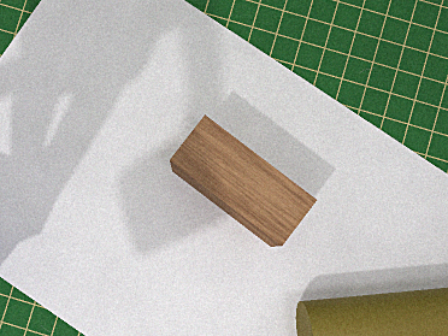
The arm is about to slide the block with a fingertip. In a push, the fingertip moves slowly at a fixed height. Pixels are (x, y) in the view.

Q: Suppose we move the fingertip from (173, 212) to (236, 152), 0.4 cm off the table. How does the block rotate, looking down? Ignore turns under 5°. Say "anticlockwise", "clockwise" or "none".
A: clockwise
